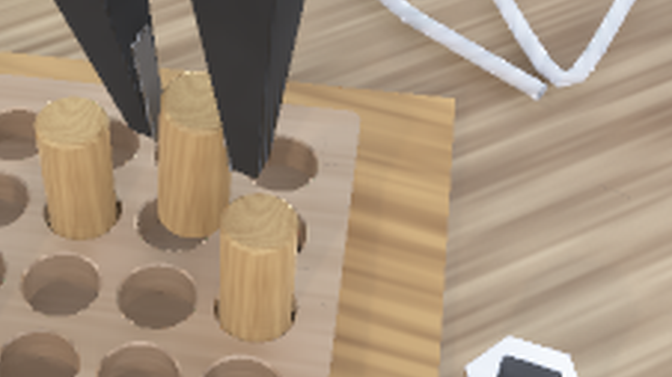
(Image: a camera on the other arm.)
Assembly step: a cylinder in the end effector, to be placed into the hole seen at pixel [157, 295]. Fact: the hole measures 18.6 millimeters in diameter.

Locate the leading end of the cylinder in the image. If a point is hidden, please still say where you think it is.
(192, 209)
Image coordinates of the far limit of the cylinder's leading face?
(191, 183)
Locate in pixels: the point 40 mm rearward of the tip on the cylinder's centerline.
(200, 106)
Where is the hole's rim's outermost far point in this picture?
(156, 264)
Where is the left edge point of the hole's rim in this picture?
(118, 297)
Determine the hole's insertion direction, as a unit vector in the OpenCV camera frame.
[0.02, 0.62, 0.79]
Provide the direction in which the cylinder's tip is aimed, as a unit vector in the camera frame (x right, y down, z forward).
[-0.03, 0.51, 0.86]
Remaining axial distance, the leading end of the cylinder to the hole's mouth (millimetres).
9 mm
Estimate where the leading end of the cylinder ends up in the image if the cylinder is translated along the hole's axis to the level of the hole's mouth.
(192, 233)
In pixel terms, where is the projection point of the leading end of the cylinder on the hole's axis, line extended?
(156, 272)
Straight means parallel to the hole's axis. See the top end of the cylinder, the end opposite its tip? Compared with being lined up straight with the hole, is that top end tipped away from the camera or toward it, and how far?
Toward the camera, 8 degrees.
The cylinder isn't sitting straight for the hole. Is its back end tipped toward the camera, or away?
Toward
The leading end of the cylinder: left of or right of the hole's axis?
Right
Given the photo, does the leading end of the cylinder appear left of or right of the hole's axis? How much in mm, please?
Right, 9 mm
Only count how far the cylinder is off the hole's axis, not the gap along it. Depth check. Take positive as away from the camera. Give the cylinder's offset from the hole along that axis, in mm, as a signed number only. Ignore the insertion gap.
+19
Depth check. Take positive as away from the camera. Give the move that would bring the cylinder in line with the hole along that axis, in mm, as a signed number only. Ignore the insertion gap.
-19
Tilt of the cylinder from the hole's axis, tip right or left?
Left
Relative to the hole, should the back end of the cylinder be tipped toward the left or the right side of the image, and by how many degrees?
Toward the left side, 3 degrees
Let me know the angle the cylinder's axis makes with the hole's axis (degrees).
8 degrees
